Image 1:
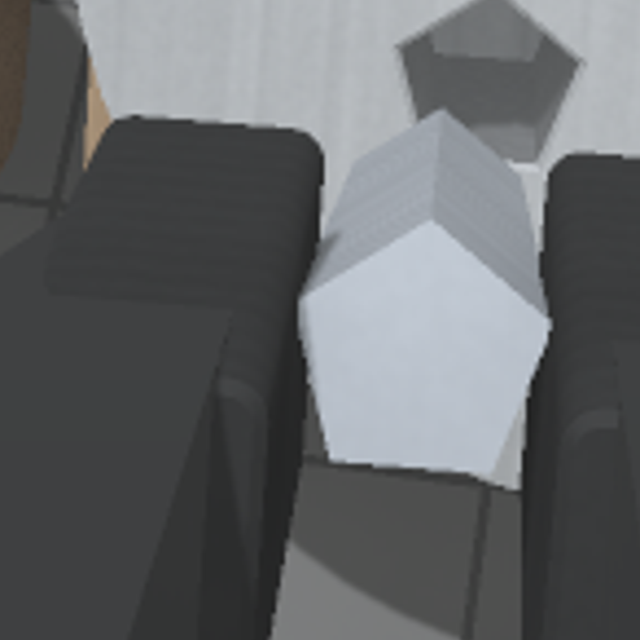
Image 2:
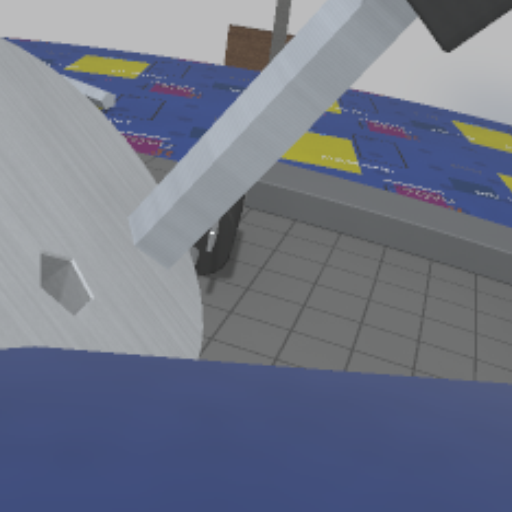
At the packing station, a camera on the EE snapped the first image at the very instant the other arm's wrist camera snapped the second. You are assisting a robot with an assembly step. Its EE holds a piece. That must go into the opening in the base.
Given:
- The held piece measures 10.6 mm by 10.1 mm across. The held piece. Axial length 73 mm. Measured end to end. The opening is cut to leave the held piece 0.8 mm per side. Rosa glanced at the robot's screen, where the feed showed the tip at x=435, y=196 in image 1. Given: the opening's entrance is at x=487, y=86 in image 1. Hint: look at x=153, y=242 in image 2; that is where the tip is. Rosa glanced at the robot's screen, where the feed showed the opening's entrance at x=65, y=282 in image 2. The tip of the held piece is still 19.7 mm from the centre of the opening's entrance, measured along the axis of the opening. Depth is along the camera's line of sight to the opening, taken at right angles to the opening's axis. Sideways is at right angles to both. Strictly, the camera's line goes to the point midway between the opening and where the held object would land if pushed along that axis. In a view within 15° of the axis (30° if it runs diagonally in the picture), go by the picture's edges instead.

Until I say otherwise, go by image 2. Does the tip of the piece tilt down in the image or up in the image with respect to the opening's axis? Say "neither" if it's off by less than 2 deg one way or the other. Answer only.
down
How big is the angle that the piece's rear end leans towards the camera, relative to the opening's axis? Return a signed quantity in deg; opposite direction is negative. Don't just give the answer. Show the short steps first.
If it were straight, the piece would be seen about 63° from end-on
It's seen about 63° from end-on
Its rear end leans 63 - 63 = 0°
Final answer: 0
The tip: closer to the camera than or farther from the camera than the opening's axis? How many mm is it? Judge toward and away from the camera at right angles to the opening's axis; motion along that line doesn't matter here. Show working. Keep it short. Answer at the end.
Image 2: tip at x=153, y=242, opening at x=65, y=282
Image 1: tip at x=435, y=196, opening at x=487, y=86
Let g be the gap along the axis, d the offset away from image 2's camera, and s the offset downward in image 2
s ≈ 3.0 mm
In image 2 it looks 14.9 mm out along the axis: 0.83 g + 0.55 d - 0.01 s = 14.9
In image 1 it looks -3.1 mm across the axis (right is positive): 0.99 d - 0.14 s = -3.1
Solving: g = 19.8 mm, d = -2.7 mm
Final answer: 2.7 mm closer
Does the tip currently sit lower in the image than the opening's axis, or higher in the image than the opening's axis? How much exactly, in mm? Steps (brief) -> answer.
Tip at x=153, y=242, opening at x=65, y=282
Gap along the axis ≈ 19.7 mm
Pushed straight in, it lands at x=68, y=301
Its miss has a component of 17.6 px down in the image
Scale that way ≈ 5.83 px/mm
Offset = 17.6 / 5.83 = 3.0 mm
Final answer: 3.0 mm lower
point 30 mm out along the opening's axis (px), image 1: x=484, y=199
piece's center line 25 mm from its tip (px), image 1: x=431, y=236
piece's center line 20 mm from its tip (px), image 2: x=237, y=155
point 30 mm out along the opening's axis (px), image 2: x=197, y=187
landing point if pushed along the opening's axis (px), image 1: x=441, y=122
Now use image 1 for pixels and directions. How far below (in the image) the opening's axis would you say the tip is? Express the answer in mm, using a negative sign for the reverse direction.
2.5
